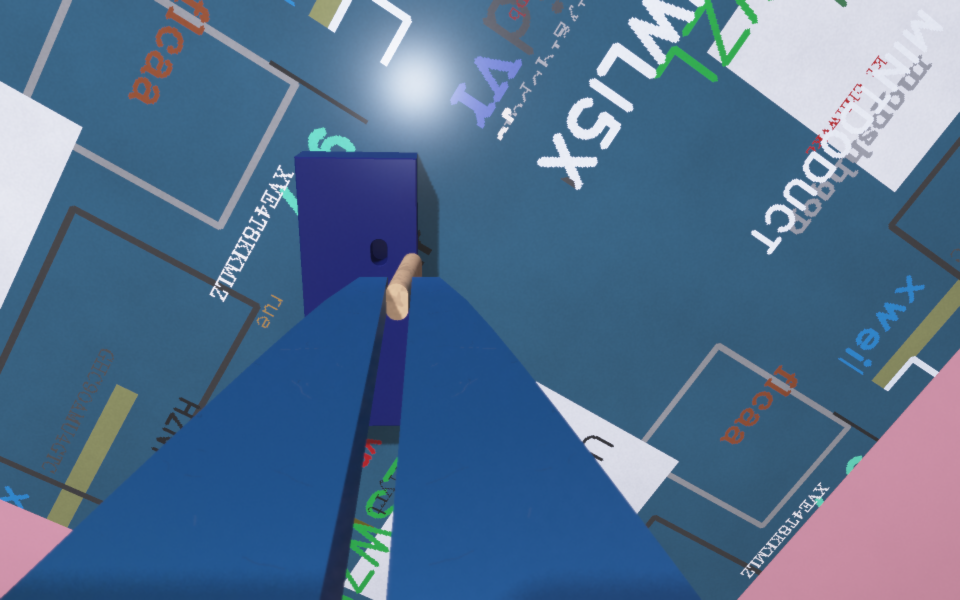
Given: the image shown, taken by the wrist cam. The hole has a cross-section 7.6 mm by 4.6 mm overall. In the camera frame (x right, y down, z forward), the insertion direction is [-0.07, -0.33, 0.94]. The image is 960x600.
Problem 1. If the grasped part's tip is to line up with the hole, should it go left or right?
Left
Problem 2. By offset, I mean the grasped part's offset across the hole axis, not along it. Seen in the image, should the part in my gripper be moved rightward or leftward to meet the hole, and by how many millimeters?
Leftward, 10.2 mm
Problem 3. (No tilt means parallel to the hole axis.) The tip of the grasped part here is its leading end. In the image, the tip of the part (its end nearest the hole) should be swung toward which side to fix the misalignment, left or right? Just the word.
left
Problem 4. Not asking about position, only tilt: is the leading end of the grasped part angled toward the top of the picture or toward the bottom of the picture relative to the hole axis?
Down
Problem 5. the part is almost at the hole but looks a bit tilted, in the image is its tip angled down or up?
its tip is angled down.
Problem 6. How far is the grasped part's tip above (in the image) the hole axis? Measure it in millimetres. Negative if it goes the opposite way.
6.2
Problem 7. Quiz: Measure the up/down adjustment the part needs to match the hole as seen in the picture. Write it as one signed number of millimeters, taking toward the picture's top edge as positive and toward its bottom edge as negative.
-6.2 mm
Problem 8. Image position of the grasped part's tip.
(412, 269)
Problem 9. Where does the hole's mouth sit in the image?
(379, 252)
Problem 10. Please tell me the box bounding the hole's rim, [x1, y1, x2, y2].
[370, 239, 387, 265]
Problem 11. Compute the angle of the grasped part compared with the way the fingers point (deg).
5.7
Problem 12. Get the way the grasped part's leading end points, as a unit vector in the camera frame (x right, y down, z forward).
[0.03, -0.30, 0.95]
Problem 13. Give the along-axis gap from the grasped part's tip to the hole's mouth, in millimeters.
38.4
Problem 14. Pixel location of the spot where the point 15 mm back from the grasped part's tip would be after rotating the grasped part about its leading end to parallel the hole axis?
(410, 289)
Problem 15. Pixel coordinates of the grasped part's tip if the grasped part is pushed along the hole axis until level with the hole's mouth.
(415, 230)
